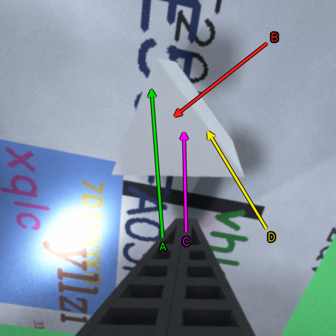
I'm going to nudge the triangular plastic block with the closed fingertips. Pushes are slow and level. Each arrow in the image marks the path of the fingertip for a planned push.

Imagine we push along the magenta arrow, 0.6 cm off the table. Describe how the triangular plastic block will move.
It slides along with almost no turn.

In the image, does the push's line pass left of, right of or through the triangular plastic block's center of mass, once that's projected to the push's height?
Through it

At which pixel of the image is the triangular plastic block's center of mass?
(179, 126)

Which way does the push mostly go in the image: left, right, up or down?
up

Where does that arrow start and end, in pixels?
From (186, 230) to (183, 133)
